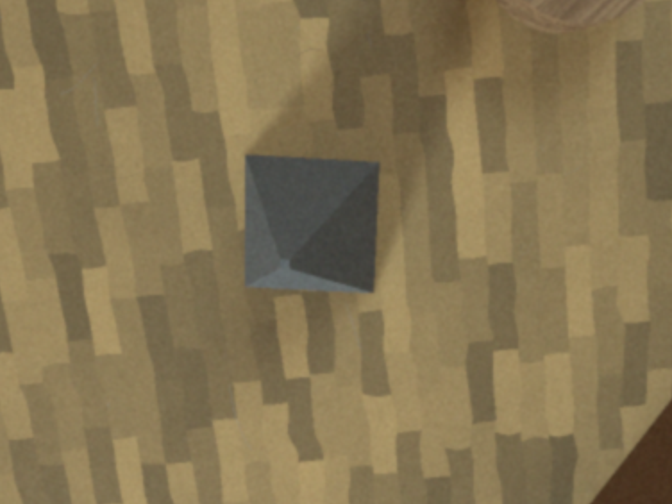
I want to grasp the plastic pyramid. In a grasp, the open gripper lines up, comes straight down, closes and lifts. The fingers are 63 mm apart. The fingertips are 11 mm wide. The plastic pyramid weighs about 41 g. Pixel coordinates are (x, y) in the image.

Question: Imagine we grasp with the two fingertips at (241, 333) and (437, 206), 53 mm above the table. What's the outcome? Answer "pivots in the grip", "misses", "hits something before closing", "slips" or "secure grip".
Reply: slips
